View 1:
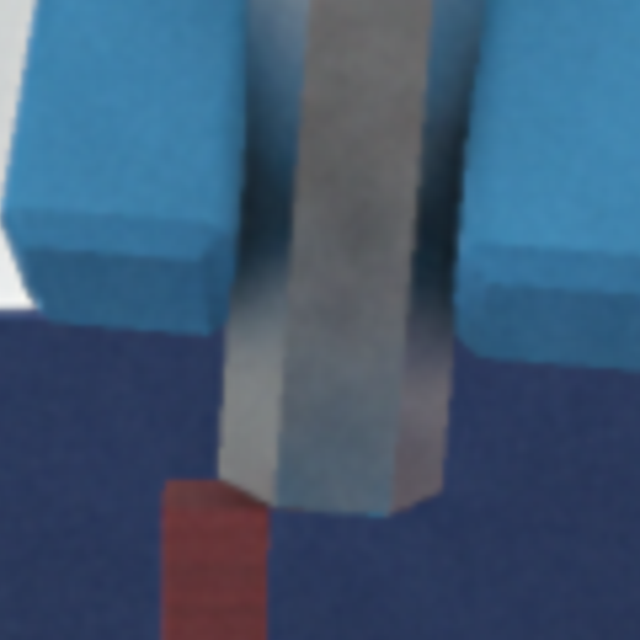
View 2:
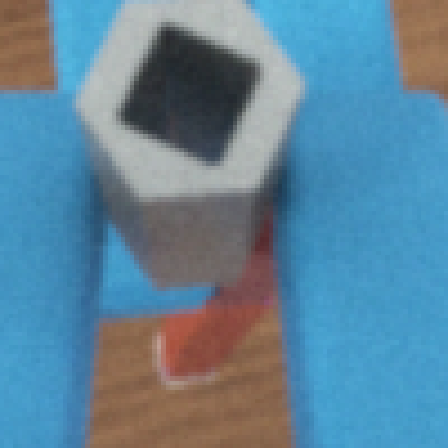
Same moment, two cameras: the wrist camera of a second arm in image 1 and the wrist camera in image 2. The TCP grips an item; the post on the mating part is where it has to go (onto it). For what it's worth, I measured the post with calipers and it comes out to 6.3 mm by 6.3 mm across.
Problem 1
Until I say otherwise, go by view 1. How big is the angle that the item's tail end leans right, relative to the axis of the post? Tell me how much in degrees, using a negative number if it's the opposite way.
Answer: 3.2

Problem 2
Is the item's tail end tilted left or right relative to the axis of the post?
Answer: right

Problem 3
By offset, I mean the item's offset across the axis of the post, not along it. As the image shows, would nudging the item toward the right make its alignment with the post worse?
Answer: Yes

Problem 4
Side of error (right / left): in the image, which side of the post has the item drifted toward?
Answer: Right

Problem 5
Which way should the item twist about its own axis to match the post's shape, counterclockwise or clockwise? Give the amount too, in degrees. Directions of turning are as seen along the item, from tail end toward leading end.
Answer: counterclockwise, 31.7°

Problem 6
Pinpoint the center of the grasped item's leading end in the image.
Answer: (329, 489)

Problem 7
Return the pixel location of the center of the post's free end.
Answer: (215, 494)

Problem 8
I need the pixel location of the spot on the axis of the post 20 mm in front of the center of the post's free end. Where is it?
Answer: (217, 166)

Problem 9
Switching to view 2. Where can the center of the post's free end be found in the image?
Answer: (271, 214)

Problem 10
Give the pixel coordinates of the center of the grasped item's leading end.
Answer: (190, 216)

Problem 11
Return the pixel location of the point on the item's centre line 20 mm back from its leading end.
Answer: (190, 175)

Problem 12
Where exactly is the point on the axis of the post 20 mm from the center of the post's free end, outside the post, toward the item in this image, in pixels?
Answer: (297, 171)

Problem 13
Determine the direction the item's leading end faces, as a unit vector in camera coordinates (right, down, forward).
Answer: [0.00, 0.34, 0.94]

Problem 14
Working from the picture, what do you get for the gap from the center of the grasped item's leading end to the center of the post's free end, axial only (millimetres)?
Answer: 0.5 mm

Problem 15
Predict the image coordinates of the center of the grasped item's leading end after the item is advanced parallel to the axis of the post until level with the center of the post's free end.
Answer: (189, 217)

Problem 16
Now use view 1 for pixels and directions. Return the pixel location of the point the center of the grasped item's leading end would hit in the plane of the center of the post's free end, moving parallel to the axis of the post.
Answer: (329, 497)

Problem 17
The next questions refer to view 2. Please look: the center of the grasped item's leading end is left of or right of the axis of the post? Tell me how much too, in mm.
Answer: left, 6.9 mm

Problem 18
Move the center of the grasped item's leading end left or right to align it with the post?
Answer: right
